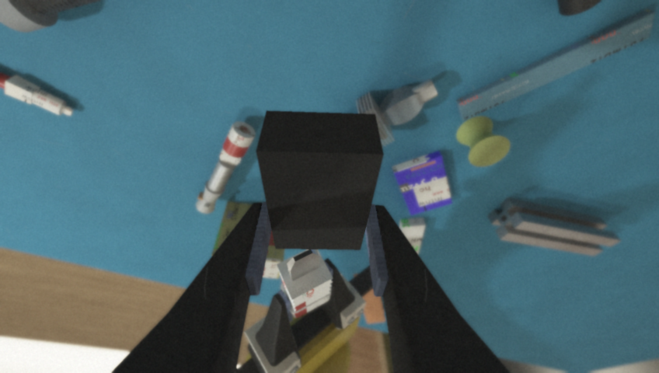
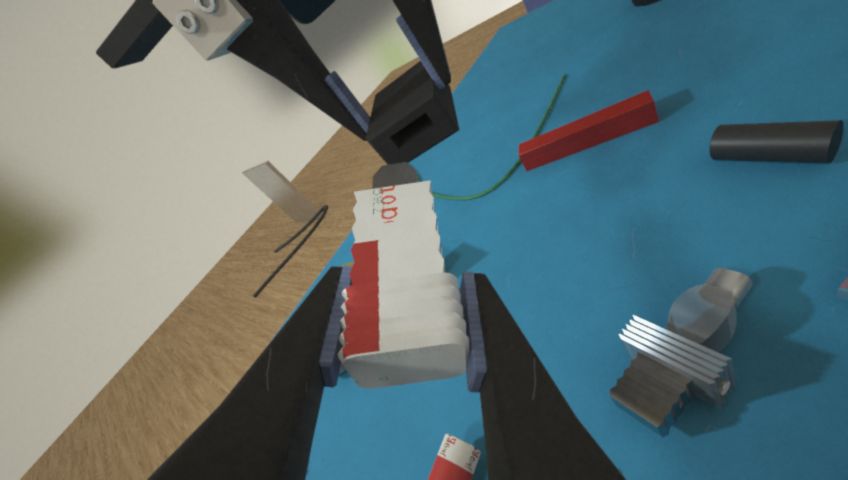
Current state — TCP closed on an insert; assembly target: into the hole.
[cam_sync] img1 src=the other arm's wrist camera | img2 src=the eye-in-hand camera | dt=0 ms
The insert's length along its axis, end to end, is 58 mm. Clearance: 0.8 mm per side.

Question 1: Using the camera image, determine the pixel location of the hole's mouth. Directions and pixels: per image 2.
(411, 131)

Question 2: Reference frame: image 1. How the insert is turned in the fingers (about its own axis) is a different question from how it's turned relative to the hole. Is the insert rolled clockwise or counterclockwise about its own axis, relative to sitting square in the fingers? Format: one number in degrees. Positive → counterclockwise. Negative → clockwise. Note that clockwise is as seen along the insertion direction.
+10

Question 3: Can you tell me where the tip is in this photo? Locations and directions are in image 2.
(394, 166)

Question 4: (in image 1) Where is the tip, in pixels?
(302, 255)

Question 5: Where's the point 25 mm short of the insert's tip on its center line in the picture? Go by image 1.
(304, 276)

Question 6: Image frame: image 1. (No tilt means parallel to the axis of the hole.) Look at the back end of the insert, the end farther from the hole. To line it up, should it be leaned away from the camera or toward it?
Toward it

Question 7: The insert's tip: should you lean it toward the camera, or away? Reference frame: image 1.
away

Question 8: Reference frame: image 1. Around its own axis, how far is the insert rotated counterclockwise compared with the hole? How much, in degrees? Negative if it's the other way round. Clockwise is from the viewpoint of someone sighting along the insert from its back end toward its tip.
-28

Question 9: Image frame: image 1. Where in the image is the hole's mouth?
(321, 234)

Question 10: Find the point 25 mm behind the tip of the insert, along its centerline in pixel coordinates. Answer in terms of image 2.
(398, 230)

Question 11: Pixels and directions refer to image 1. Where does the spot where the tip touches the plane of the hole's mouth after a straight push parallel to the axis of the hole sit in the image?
(301, 233)

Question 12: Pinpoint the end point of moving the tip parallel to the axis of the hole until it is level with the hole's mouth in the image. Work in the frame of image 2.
(396, 143)

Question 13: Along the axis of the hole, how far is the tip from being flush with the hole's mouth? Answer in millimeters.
14 mm

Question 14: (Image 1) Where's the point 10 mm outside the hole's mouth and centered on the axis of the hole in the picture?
(320, 250)

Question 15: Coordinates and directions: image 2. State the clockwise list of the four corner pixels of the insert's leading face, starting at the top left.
(381, 165), (406, 162), (407, 167), (383, 170)

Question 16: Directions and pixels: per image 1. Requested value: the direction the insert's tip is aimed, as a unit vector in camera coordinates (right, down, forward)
[0.05, -0.56, -0.82]

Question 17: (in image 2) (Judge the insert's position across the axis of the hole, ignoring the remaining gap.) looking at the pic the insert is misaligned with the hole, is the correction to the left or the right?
to the right

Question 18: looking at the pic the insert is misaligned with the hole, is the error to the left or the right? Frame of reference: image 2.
to the left
